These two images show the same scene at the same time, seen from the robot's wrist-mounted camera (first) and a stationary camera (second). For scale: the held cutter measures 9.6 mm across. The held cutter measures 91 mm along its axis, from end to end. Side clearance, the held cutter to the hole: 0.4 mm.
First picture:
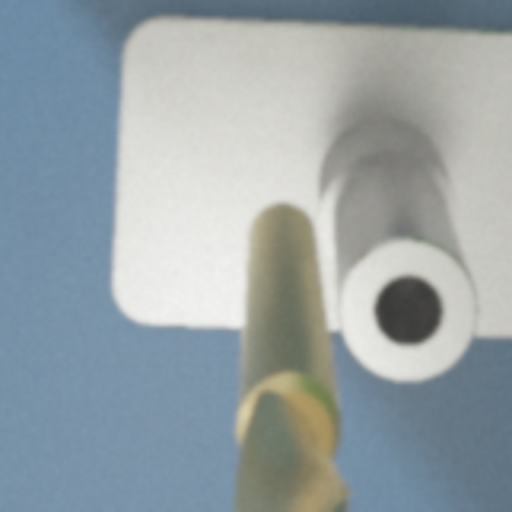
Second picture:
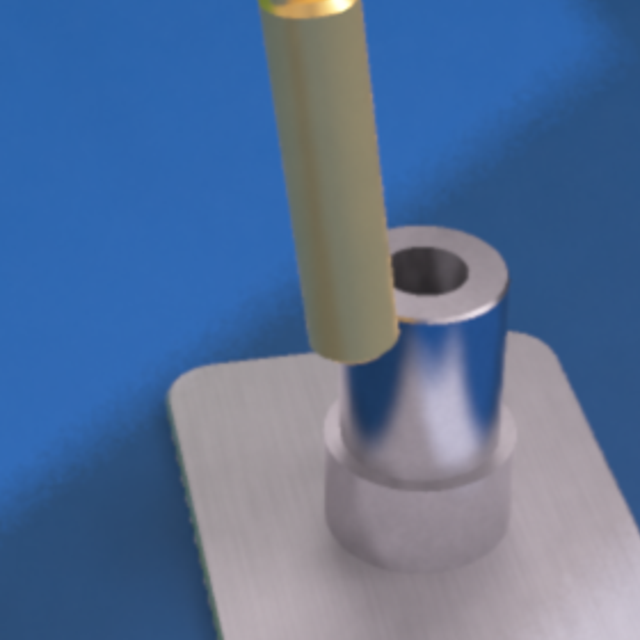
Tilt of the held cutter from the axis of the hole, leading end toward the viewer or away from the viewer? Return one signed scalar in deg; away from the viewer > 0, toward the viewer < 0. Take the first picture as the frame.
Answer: +6

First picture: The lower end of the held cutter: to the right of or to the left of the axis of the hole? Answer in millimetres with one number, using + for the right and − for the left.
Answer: -17

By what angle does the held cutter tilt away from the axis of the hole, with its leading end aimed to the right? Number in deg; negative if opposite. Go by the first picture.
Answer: -3

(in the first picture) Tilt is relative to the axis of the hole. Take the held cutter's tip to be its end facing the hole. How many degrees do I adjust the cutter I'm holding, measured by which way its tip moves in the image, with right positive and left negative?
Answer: 3°

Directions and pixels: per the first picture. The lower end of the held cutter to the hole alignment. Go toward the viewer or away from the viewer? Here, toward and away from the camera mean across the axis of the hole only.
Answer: away

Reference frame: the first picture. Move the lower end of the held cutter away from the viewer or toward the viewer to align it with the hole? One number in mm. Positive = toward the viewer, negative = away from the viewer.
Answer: -15
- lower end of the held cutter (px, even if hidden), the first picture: (281, 236)
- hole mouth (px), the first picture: (408, 310)
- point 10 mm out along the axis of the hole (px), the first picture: (418, 359)
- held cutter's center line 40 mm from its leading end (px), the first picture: (289, 429)
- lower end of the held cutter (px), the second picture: (354, 342)
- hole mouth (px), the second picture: (425, 271)
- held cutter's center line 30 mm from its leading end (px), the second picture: (321, 91)
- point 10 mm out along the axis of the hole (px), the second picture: (427, 197)
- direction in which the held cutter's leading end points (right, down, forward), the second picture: [0.03, 0.76, 0.65]
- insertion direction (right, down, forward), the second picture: [-0.08, 0.76, 0.65]
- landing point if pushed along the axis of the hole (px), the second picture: (354, 377)
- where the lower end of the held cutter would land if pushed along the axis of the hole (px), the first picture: (282, 218)
